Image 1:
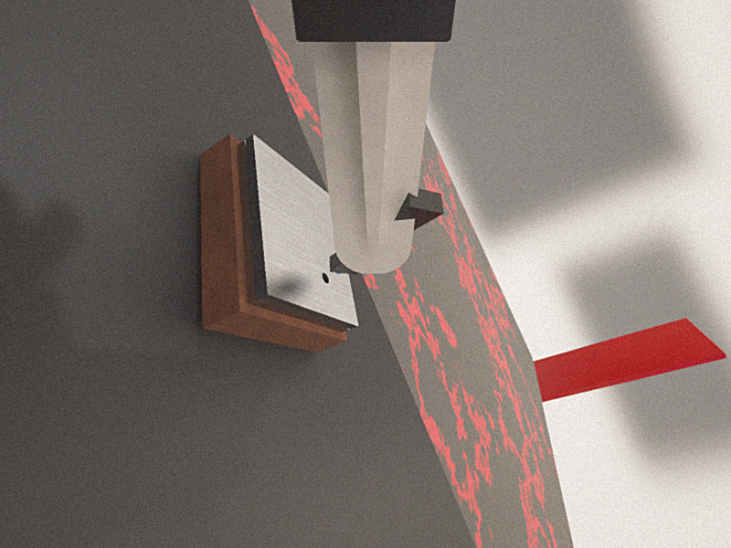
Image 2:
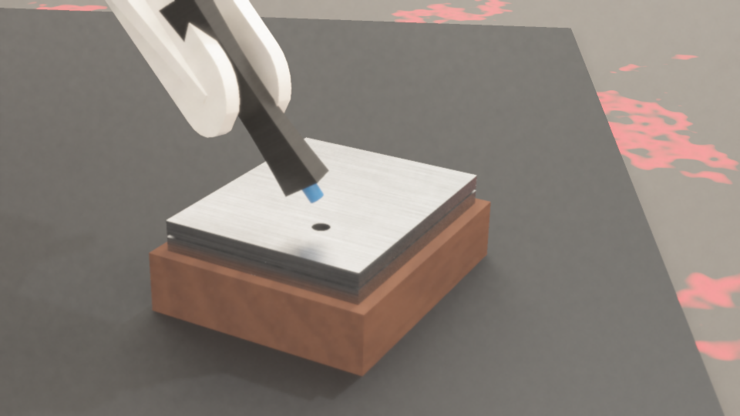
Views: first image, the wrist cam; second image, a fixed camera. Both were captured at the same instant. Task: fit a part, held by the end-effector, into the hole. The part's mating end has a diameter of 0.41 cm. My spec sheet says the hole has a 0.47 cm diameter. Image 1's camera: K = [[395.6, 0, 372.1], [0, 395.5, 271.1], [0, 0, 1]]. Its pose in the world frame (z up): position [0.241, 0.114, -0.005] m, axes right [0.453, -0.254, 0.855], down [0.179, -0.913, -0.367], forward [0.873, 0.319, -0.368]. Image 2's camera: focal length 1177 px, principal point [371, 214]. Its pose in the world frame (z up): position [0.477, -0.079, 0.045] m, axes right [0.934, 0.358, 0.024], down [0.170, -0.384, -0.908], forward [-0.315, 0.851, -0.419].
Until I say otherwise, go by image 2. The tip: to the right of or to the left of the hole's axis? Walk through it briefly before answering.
Tip at [317, 198], hole at [321, 227]
Gap along the axis ≈ 7.3 mm
Pushed straight in, it lands at [317, 225]
Its miss has a component of 3.7 px to the left
Scale that way ≈ 3.98 px/mm
Offset = 3.7 / 3.98 = 0.9 mm
=> left
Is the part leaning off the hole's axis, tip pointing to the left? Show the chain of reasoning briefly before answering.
Tip at [317, 198]
50 mm back along its center line: [203, 29]
If it were straight, that would be at [318, 1]
The difference has a component of 117.2 px to the left
At about 4.26 px/mm, that's 117.2 / 4.26 = 27.5 mm
Its tail end leans asin(27.5 / 50) = 33° that way, so its tip points to the right
=> no
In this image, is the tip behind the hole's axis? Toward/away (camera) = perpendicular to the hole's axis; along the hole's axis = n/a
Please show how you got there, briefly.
Image 2: tip at [317, 198], hole at [321, 227]
Image 1: tip at [338, 269], hole at [325, 278]
Let g be the gap along the axis, d the offset away from image 2's camera, and s the offset to the right in image 2
s ≈ -0.9 mm
In image 2 it looks 7.0 mm out along the axis: 0.9 g + 0.43 d = 7.0
In image 1 it looks -1.1 mm across the axis (down is positive): -1.0 d - 0.02 s = -1.1
Solving: g = 7.2 mm, d = 1.1 mm
=> yes
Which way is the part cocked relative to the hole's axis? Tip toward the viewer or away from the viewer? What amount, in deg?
toward, 9°
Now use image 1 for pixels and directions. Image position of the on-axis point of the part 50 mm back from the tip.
[407, 214]
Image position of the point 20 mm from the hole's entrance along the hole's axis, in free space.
[367, 259]
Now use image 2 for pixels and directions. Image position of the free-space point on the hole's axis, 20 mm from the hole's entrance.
[321, 153]
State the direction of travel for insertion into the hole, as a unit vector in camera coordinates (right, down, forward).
[-0.02, 0.91, 0.42]
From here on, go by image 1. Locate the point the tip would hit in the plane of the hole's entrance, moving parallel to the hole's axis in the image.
[323, 276]
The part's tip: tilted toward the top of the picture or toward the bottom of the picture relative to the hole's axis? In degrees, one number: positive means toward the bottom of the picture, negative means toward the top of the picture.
+7
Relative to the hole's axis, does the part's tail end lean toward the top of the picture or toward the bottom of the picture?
up
